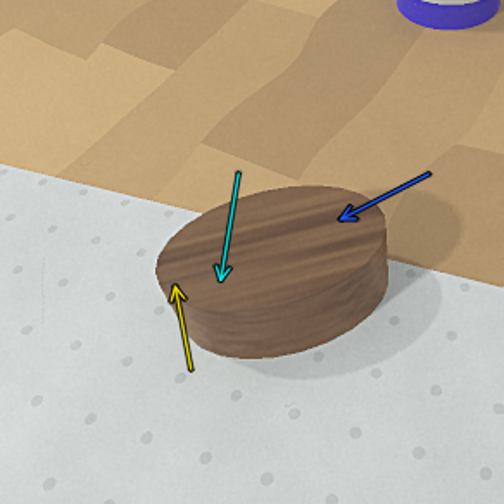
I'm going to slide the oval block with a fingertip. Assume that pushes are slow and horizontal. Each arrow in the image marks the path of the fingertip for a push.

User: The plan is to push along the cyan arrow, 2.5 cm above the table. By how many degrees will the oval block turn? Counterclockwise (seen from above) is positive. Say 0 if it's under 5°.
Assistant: 43
